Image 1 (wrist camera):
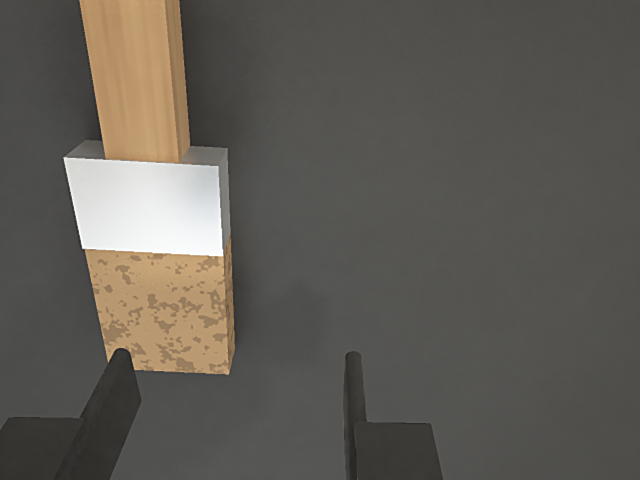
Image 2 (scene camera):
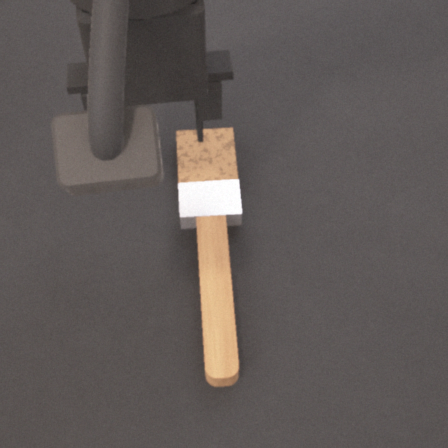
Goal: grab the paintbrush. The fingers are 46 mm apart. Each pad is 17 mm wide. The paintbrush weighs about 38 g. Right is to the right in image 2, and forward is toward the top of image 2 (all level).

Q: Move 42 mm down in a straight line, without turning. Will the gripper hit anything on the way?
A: Yes
